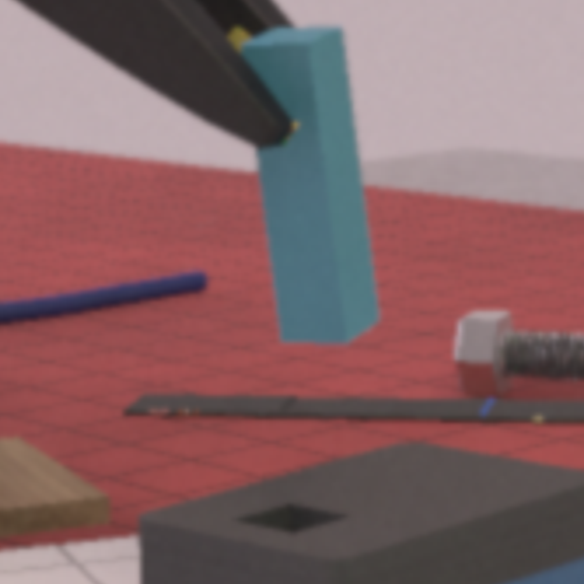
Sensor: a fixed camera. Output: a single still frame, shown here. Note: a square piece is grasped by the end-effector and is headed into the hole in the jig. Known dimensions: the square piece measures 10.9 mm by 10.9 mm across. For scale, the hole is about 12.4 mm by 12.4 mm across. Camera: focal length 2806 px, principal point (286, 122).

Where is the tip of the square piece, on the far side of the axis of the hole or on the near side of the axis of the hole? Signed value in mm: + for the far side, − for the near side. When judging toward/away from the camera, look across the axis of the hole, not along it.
6.1
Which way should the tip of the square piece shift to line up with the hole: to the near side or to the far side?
Near side
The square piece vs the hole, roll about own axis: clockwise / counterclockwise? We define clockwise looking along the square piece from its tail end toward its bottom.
Counterclockwise
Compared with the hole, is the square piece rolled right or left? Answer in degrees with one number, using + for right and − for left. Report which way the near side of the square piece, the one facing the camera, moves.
15
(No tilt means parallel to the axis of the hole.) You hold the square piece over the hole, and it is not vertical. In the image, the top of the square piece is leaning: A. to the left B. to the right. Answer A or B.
A
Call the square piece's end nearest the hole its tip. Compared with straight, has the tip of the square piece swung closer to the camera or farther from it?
farther
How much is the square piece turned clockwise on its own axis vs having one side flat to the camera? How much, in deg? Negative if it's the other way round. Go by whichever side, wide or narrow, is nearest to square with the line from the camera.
29
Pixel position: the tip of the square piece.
(330, 332)
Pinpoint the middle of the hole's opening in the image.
(291, 518)
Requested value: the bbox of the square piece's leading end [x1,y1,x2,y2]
[280, 320, 380, 344]
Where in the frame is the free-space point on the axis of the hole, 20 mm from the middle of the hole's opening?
(288, 382)
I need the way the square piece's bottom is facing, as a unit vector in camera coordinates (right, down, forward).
[0.13, 0.97, 0.21]
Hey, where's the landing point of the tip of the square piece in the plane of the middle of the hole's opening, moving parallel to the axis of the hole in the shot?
(335, 507)
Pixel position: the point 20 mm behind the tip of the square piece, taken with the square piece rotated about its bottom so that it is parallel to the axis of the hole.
(327, 197)
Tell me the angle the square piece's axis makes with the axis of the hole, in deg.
8°
